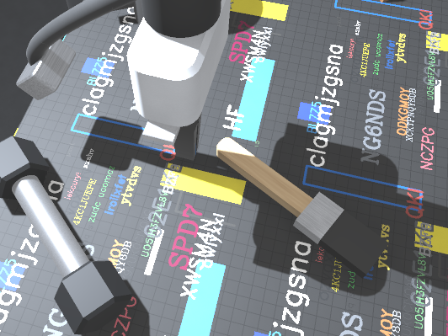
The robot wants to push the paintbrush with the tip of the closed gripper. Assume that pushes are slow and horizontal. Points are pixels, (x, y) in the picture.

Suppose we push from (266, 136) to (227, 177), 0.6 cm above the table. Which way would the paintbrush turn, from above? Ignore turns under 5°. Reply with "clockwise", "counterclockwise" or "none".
counterclockwise
